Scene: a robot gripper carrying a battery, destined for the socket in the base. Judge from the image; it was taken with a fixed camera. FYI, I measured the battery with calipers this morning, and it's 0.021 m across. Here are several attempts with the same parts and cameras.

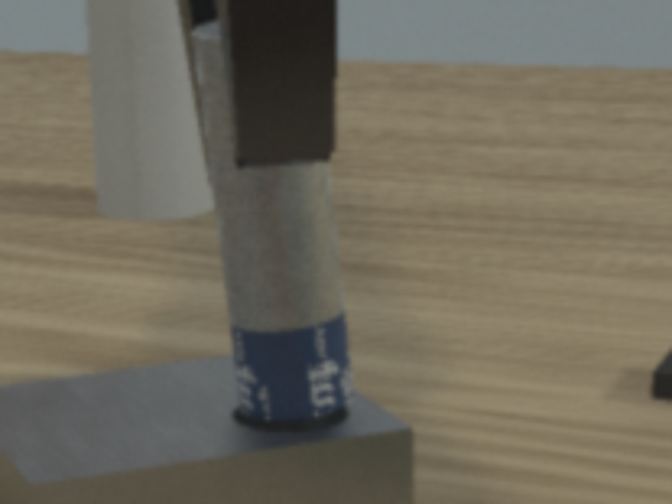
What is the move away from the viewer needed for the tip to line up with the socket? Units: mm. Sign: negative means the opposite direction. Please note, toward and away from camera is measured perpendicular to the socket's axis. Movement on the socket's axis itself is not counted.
-4.3

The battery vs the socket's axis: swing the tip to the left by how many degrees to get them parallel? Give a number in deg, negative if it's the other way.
5.1

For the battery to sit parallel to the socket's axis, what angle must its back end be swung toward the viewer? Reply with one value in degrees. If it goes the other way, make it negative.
-1.5

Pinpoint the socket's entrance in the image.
(290, 413)

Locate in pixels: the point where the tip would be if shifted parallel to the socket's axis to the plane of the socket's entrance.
(297, 406)

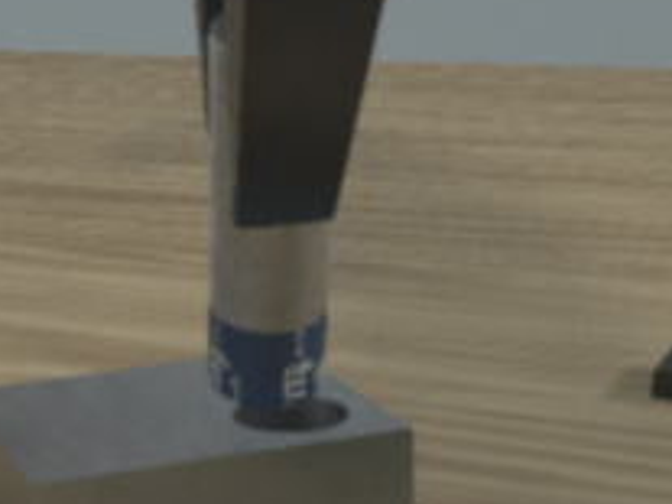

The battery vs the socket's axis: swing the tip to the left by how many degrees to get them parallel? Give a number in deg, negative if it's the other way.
-2.6

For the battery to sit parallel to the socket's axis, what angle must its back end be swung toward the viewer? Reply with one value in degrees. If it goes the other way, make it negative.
-20.9

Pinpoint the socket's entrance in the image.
(290, 413)

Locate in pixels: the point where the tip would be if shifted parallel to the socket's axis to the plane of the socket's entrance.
(267, 414)

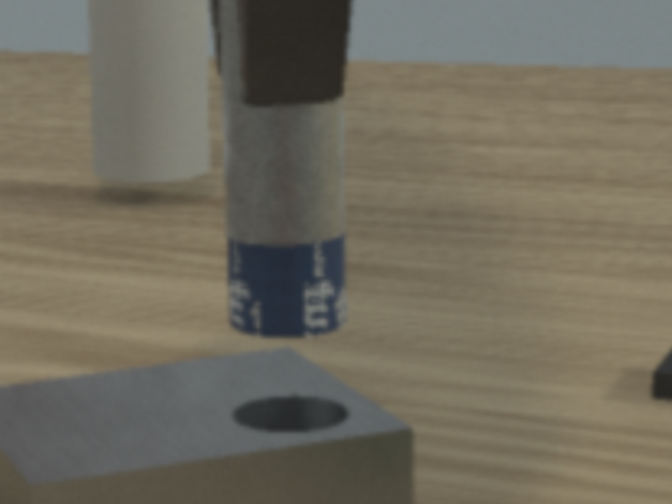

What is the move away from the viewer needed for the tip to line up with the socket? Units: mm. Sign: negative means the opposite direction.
0.0

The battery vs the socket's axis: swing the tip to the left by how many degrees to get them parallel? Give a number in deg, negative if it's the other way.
0.0

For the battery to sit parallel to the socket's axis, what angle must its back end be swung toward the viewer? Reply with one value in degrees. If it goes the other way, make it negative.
0.0

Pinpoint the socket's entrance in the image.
(290, 413)

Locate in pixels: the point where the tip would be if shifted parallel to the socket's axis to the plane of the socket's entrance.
(290, 413)

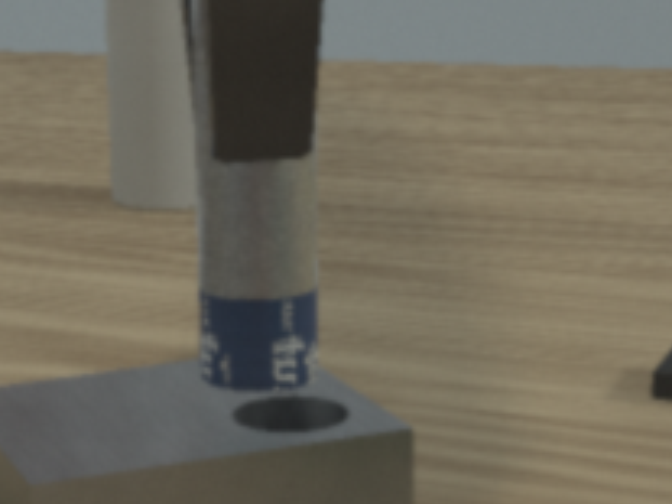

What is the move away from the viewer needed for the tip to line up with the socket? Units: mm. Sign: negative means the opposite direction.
3.2

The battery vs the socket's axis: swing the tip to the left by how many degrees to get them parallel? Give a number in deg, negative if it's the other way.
-0.6

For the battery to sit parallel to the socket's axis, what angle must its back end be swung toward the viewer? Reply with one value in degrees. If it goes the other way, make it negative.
0.0

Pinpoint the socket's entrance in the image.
(290, 413)

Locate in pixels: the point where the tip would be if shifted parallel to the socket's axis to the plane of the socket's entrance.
(260, 420)

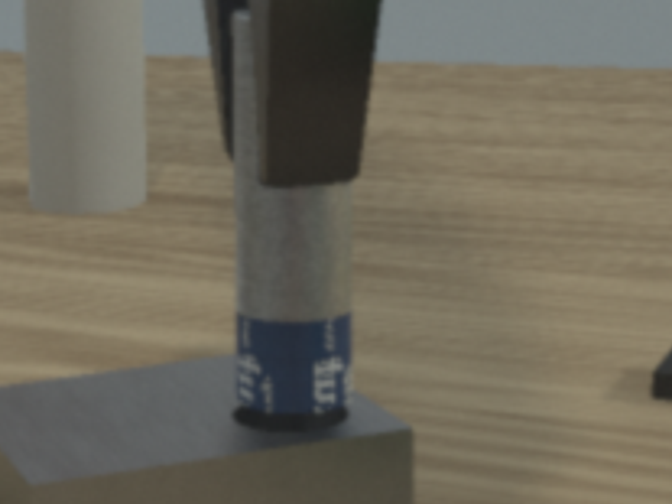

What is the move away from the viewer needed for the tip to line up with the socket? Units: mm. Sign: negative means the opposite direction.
-2.0

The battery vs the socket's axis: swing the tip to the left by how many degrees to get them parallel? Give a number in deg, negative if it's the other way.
-1.2

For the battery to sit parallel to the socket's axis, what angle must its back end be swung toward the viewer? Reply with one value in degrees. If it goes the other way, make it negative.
1.4

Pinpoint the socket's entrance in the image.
(290, 413)

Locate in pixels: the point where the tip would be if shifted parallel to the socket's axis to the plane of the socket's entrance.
(294, 410)

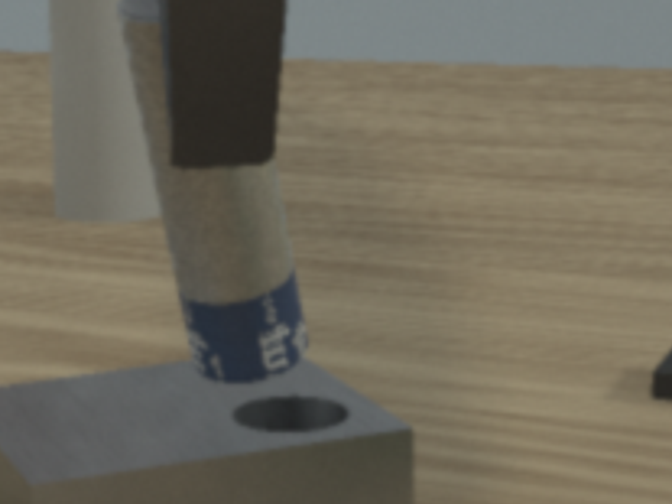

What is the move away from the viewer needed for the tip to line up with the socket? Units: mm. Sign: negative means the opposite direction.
0.8

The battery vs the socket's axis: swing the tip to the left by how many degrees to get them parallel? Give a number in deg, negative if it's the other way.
8.0

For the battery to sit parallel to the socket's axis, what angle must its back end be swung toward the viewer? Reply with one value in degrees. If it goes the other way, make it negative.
-15.4

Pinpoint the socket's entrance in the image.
(290, 413)

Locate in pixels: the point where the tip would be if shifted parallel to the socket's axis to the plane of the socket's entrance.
(252, 416)

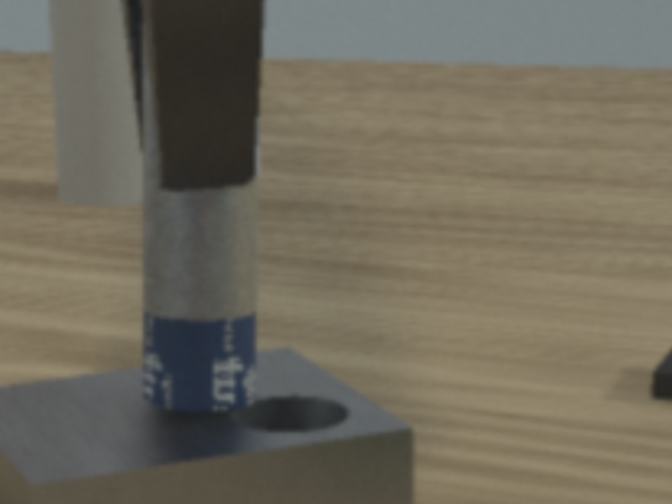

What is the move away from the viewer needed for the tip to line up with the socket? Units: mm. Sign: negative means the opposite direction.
-6.8

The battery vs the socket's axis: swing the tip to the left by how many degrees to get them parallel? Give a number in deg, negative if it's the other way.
-2.4

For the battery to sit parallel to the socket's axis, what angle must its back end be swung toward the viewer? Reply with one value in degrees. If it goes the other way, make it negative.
4.2

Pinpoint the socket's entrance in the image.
(290, 413)

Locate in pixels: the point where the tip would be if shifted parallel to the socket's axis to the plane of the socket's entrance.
(199, 404)

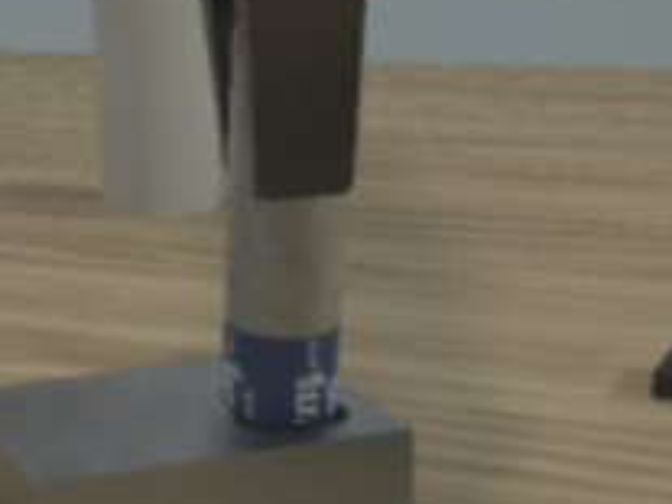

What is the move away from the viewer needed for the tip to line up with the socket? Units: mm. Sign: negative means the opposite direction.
-3.3

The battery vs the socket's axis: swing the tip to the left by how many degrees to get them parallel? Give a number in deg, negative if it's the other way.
-3.7

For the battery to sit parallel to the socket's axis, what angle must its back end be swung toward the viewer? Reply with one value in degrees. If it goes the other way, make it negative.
-7.0

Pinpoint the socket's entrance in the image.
(290, 413)

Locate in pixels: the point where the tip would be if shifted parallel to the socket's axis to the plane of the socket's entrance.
(278, 408)
